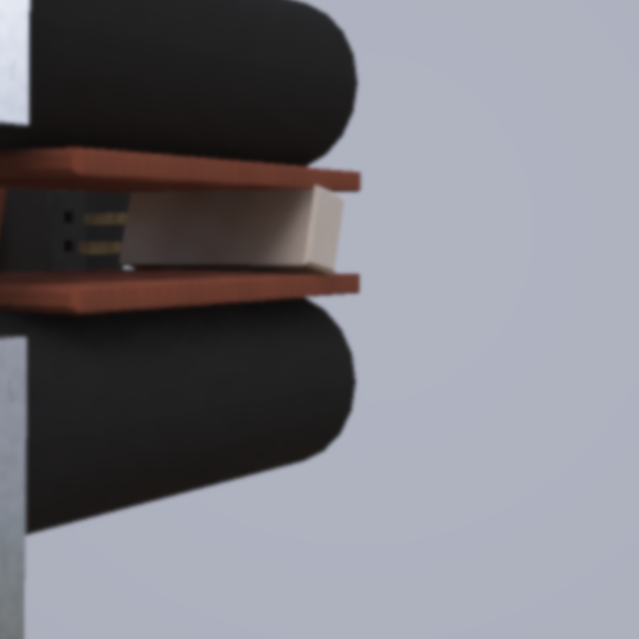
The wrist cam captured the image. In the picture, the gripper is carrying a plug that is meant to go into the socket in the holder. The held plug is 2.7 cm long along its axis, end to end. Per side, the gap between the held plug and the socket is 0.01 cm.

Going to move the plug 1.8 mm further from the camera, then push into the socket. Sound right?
Not yet. Tilt the plug's rear end 11° further from the camera, pivoting on its leading end. Twist it 13° anticlockwise, as seen from its rear end. Then make that move, and push it straight in.
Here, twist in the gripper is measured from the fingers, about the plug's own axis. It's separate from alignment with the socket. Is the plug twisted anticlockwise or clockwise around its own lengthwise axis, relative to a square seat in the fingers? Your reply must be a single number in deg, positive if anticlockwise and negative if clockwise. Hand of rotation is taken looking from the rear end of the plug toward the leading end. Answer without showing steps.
-13
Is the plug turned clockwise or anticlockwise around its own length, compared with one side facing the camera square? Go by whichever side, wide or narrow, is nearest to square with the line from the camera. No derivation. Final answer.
Clockwise
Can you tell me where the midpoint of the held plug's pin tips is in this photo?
(84, 233)
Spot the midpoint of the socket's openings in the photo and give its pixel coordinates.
(69, 231)
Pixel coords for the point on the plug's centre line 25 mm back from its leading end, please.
(303, 230)
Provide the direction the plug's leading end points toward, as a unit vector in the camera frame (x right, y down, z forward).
[-0.78, 0.01, 0.63]
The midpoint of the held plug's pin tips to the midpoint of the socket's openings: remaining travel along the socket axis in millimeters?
3.1 mm
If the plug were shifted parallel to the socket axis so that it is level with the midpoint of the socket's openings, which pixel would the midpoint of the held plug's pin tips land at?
(56, 233)
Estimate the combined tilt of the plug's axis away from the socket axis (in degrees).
11°
